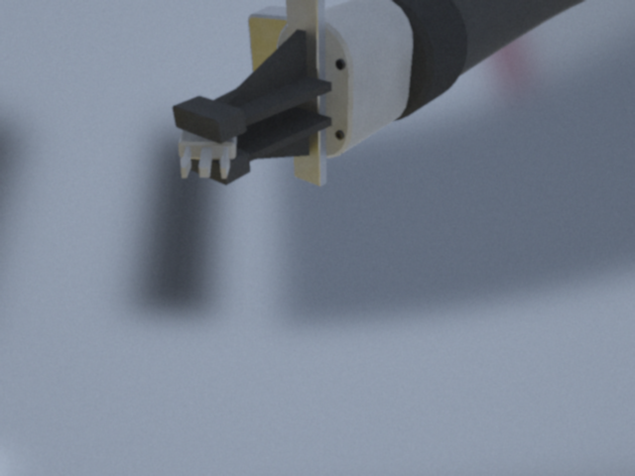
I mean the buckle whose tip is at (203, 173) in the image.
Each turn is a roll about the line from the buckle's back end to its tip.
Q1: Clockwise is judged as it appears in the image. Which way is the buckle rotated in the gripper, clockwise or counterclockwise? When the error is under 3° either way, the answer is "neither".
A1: clockwise
